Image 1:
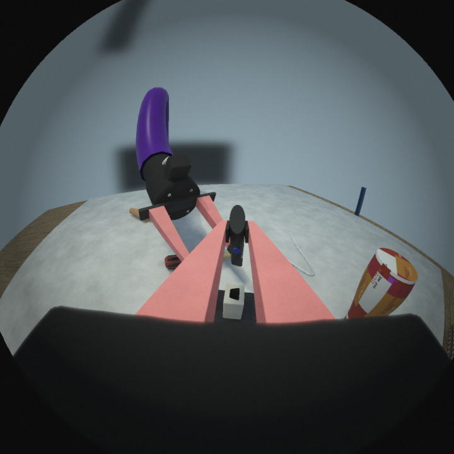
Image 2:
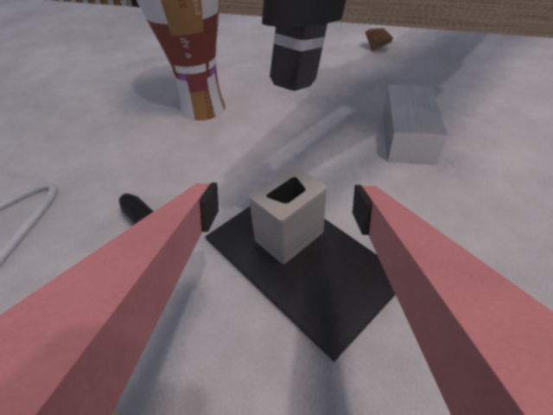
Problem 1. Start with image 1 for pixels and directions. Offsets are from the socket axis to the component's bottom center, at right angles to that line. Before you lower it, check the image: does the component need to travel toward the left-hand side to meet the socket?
No
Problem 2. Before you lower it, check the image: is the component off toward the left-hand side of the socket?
Yes
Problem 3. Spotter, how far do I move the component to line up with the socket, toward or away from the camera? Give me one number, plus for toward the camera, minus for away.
-3.3 mm
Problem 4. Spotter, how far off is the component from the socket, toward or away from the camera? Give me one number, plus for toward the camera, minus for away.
+3.3 mm
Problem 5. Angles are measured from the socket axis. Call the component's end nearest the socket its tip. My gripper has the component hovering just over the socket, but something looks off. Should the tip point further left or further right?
Further left.
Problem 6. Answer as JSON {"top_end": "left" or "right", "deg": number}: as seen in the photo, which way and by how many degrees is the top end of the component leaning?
{"top_end": "left", "deg": 2.8}
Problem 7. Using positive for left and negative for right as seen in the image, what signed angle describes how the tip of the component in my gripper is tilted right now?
-2.8°
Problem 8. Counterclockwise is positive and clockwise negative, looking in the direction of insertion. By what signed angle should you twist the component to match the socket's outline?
-2.9°
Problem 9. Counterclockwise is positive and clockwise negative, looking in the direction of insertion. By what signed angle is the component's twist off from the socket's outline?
+2.9°
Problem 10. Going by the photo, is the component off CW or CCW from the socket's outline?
It's off 2.9° CCW.
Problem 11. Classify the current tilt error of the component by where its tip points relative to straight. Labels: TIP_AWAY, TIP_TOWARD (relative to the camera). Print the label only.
TIP_AWAY
